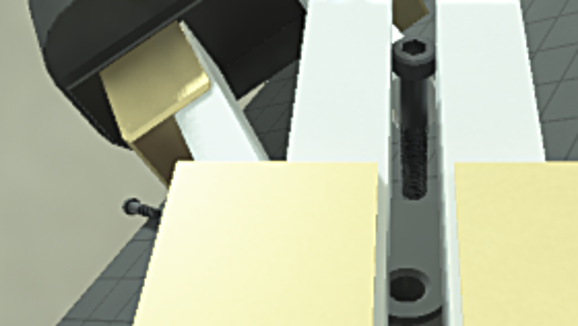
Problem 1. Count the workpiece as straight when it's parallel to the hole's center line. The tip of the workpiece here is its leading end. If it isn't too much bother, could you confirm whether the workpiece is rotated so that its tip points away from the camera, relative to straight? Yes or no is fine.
Yes
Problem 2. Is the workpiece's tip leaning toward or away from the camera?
It's leaning away from the camera.
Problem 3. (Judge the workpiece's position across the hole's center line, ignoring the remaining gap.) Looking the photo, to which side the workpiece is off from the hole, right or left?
Right
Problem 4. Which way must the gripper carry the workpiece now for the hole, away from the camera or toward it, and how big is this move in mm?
Toward the camera, 4.3 mm.
